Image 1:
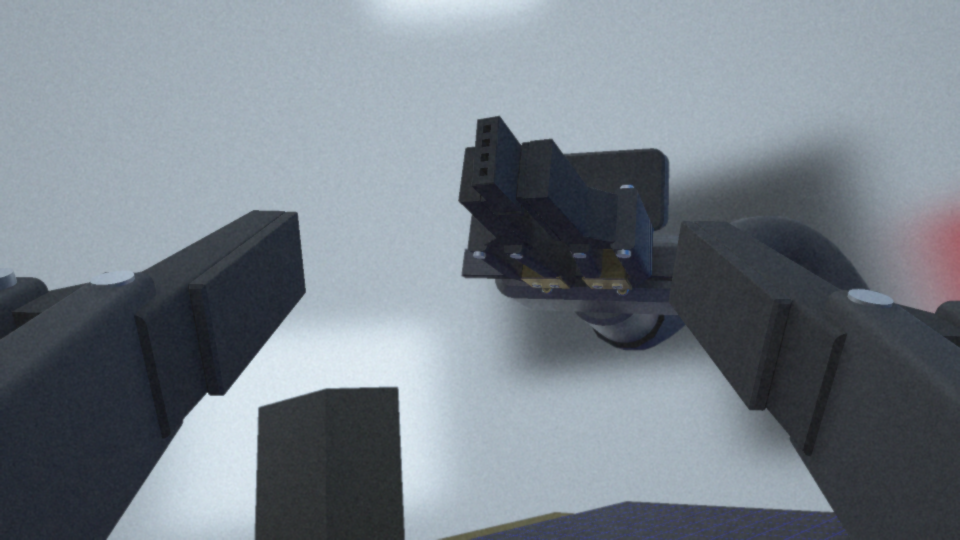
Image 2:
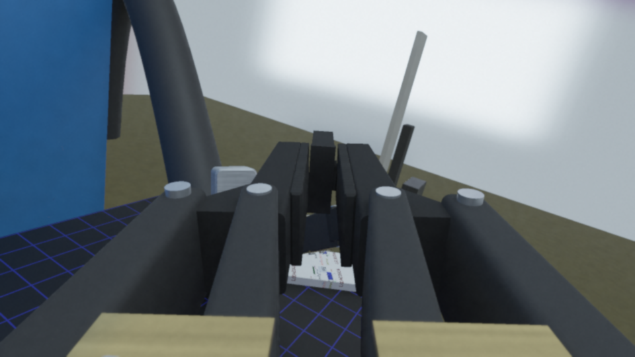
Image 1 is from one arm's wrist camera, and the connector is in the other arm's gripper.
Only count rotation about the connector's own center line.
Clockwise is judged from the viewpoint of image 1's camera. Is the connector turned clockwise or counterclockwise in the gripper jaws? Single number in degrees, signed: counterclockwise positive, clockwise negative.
3
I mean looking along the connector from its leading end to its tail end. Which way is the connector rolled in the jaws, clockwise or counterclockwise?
counterclockwise
